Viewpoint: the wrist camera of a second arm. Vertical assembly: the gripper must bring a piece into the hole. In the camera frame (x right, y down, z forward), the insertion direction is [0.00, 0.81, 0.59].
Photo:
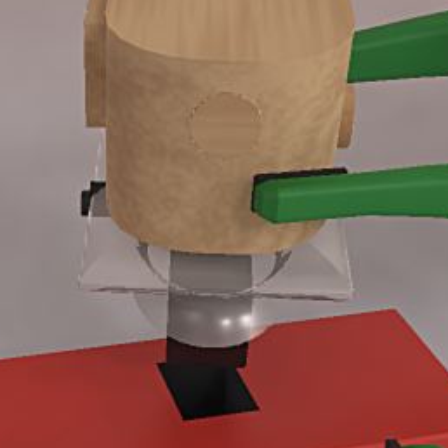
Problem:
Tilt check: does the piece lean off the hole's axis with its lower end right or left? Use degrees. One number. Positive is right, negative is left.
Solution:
-0.8
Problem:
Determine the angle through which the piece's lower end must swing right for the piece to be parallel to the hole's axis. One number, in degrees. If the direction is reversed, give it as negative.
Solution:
0.8
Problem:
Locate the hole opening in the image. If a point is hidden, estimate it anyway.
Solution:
(206, 386)
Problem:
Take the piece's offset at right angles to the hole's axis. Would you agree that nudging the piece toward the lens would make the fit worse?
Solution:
No
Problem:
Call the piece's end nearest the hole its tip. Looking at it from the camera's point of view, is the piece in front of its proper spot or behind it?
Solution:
behind
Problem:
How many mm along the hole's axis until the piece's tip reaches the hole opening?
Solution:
11 mm
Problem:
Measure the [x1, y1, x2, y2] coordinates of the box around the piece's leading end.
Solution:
[167, 303, 243, 368]
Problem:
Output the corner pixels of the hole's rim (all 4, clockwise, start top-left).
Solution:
(155, 363), (227, 353), (260, 410), (183, 421)
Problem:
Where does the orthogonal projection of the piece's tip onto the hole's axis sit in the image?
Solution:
(209, 339)
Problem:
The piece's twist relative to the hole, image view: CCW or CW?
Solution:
CW
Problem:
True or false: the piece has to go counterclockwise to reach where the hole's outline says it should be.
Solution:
True.
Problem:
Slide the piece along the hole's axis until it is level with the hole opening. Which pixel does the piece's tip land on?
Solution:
(203, 380)
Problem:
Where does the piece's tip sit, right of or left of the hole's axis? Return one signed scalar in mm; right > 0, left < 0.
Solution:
-1
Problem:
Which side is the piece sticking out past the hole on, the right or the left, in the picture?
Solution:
left
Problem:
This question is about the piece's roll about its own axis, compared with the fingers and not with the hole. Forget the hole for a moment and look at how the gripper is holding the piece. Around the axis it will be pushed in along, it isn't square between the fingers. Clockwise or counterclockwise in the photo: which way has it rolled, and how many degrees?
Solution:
clockwise, 16.9 degrees
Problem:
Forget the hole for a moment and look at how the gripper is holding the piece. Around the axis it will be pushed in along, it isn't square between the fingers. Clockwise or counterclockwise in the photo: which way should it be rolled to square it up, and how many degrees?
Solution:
counterclockwise, 16.9 degrees
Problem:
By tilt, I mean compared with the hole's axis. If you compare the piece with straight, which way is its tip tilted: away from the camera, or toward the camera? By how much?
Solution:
Away from the camera, 6.2 degrees
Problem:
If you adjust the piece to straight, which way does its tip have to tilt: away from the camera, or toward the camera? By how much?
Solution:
Toward the camera, 6.2 degrees
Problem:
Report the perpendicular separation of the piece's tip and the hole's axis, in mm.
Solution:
2 mm
